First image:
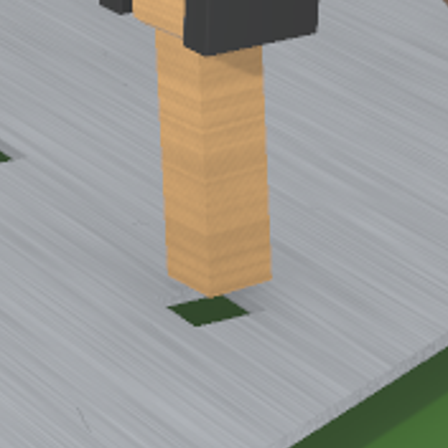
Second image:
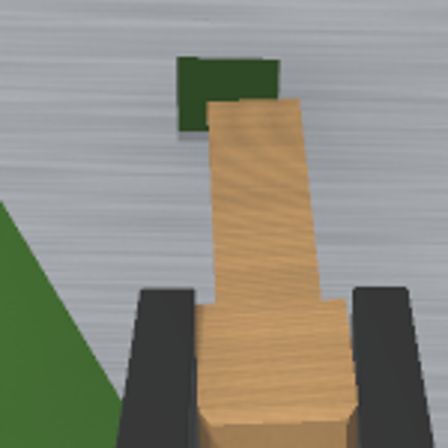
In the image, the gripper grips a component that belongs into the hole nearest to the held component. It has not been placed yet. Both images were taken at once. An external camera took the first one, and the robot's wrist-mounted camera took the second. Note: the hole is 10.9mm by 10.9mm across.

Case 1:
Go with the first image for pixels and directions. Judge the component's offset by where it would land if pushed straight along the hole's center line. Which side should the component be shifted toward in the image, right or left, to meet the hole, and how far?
Left, 1 mm
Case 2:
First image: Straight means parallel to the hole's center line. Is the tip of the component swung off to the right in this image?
Yes.
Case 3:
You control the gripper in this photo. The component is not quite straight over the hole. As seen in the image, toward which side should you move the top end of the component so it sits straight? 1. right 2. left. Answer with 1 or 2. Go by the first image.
1
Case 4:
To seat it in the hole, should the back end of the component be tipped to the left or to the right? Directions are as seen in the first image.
right
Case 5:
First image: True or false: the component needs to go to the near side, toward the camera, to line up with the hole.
True
